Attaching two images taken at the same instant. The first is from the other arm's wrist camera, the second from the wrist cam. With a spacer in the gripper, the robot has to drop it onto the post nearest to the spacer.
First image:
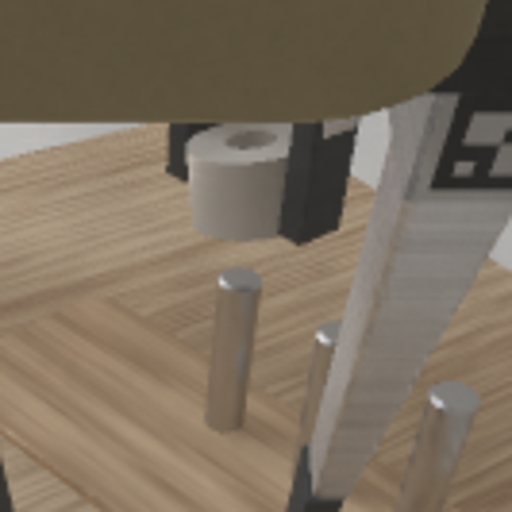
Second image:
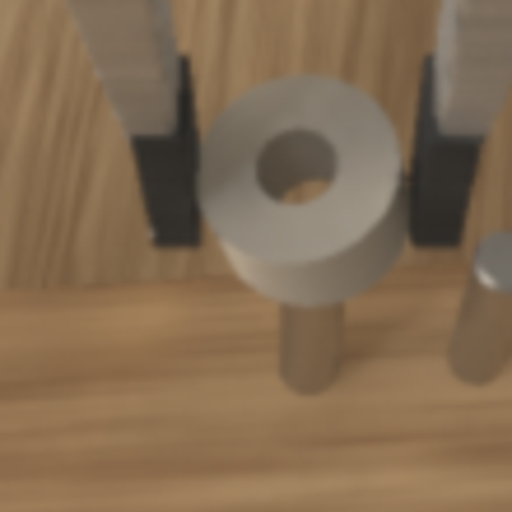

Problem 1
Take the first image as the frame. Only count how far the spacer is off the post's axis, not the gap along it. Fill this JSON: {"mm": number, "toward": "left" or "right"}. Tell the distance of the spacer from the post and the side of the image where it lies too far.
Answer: {"mm": 1.4, "toward": "right"}
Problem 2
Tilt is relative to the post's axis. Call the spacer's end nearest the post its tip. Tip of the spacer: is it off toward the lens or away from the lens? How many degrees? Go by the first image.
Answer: Toward the lens, 5°
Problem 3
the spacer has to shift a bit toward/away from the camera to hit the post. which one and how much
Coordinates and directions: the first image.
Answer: toward, 1.3 mm
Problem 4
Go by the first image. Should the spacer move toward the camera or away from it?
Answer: toward
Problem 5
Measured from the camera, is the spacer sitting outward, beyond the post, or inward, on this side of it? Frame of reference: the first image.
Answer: Outward
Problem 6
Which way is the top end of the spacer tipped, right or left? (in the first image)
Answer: It's tipped left.
